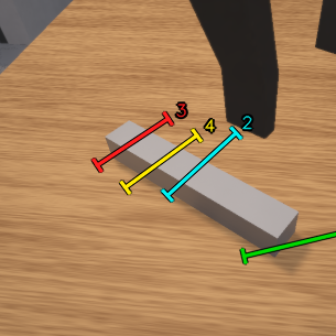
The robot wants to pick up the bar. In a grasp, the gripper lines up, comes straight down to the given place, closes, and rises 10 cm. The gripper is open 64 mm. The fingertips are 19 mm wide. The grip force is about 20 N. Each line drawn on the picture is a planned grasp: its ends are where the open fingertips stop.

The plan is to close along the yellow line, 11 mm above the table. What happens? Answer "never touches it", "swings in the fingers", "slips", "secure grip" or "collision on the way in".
secure grip
